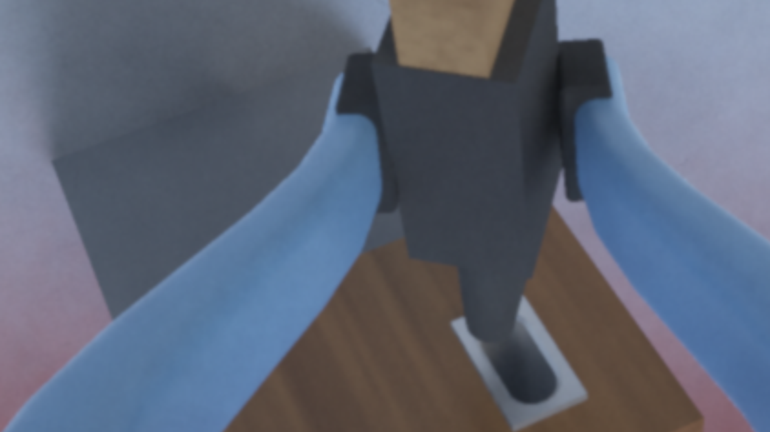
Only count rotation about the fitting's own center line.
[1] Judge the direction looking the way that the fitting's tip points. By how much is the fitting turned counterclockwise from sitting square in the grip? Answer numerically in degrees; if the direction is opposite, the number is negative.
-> -15.6
